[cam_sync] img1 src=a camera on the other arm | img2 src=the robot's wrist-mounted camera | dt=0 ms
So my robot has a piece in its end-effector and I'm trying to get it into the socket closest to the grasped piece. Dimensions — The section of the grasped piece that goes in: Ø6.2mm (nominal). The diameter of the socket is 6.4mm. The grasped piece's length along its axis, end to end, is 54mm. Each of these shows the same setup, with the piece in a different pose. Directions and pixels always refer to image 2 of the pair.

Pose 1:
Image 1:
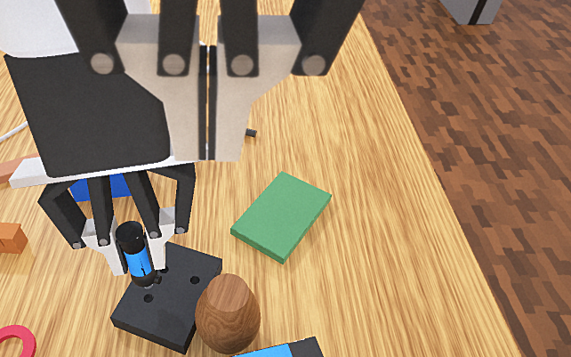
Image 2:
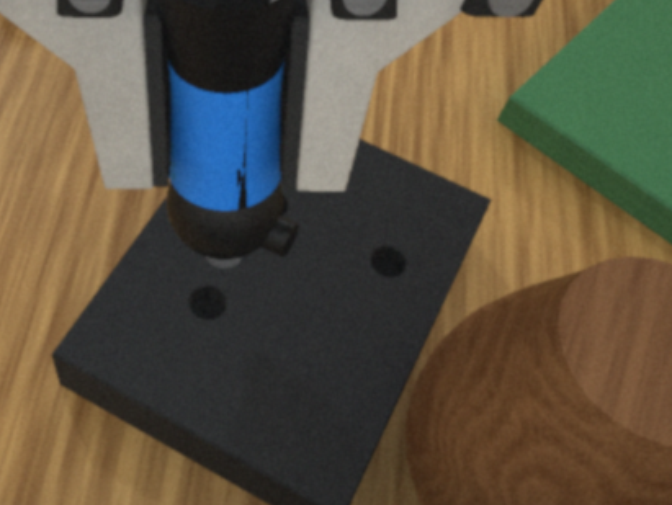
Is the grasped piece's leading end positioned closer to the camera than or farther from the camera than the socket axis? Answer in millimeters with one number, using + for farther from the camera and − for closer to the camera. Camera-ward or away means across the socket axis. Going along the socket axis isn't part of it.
+2.2
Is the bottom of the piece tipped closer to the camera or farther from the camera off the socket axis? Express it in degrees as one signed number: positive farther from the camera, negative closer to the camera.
-4
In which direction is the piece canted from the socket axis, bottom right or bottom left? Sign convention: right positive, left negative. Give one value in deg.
+4
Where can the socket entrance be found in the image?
(207, 302)
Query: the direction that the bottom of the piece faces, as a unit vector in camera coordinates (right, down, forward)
[0.00, 0.58, 0.82]

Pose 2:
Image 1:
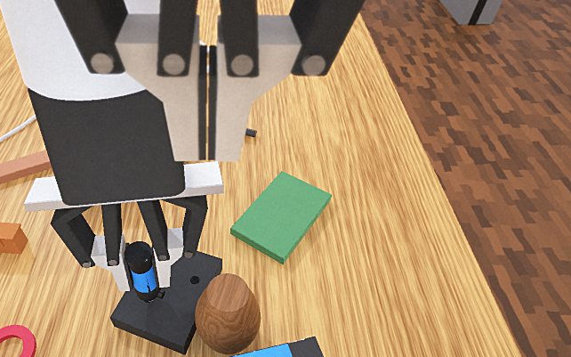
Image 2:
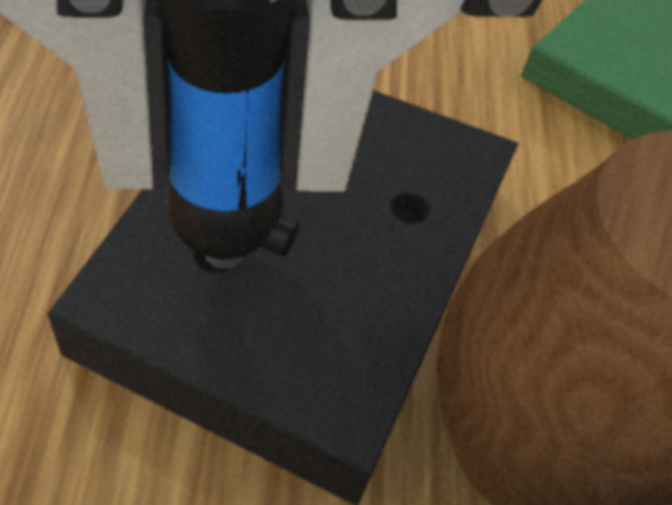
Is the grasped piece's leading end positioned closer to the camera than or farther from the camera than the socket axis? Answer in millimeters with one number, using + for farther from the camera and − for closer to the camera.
+0.2
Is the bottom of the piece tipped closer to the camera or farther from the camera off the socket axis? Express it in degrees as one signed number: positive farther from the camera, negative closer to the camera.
0
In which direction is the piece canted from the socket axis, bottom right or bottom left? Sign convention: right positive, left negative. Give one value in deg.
0
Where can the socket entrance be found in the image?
(215, 255)
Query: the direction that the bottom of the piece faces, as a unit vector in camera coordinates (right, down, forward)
[0.00, 0.58, 0.82]

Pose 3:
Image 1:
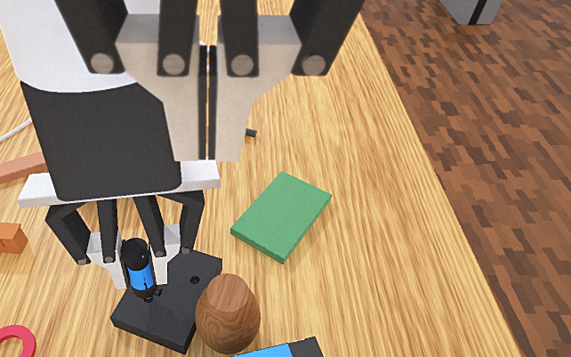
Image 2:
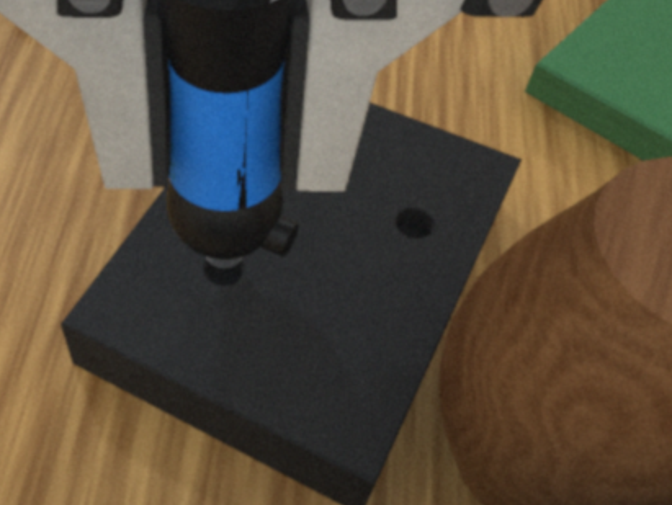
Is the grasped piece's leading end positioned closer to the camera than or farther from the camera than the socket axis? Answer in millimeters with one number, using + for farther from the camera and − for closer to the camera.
0.0
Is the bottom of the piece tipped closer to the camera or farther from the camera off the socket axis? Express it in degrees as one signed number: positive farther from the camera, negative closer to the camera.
0
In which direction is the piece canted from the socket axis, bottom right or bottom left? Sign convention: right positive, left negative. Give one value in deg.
0
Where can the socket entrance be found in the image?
(223, 268)
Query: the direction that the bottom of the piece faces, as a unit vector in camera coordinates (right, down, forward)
[0.00, 0.58, 0.82]

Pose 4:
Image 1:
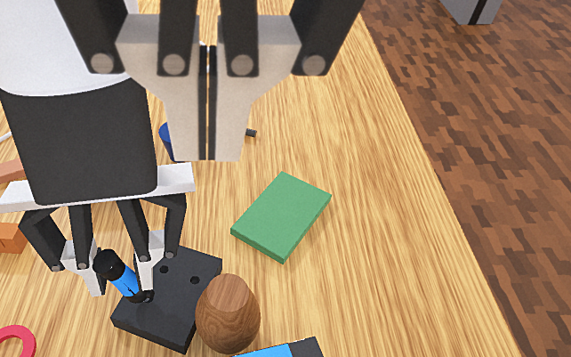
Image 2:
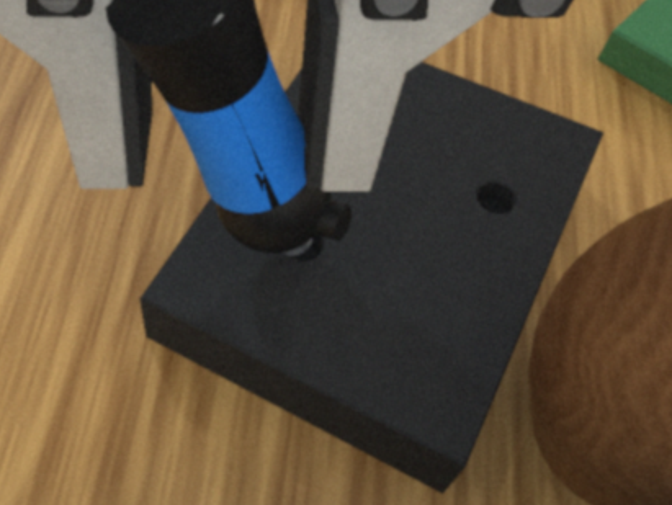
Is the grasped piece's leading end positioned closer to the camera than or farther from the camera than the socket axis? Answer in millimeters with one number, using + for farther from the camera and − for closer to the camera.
-0.3
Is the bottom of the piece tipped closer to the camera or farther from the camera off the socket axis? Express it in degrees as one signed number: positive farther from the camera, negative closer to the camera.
+5
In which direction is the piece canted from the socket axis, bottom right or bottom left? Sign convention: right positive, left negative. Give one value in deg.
+17
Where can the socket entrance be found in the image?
(303, 243)
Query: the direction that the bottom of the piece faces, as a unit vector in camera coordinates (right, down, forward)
[0.30, 0.48, 0.82]

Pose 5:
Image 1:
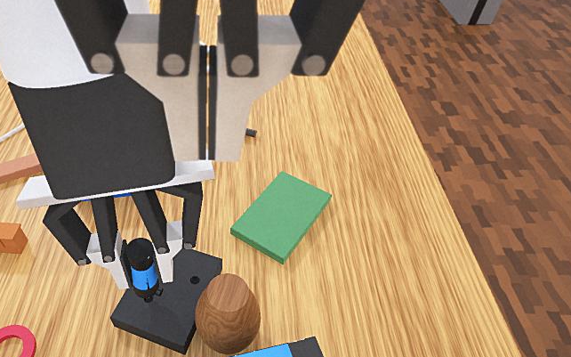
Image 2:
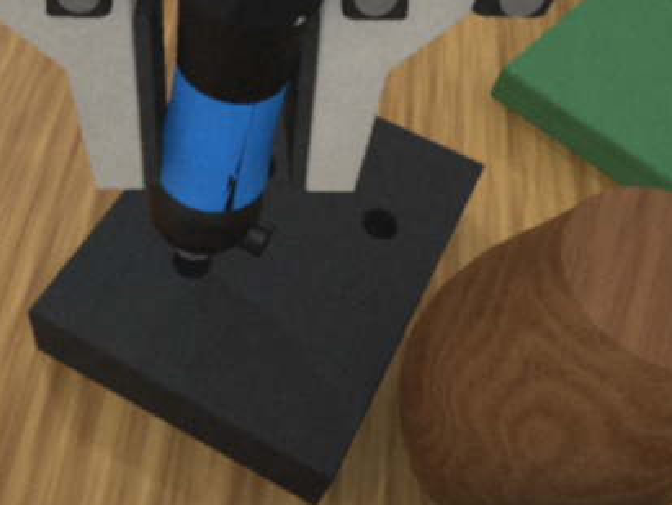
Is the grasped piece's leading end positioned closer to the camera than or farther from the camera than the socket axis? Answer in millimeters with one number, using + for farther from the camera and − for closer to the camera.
0.0
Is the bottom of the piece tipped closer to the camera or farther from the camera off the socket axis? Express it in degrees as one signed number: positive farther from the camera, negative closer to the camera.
+1
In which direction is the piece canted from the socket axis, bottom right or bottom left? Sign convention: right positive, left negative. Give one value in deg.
-3
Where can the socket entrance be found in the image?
(192, 261)
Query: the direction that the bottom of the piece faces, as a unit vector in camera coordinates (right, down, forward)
[-0.14, 0.52, 0.84]
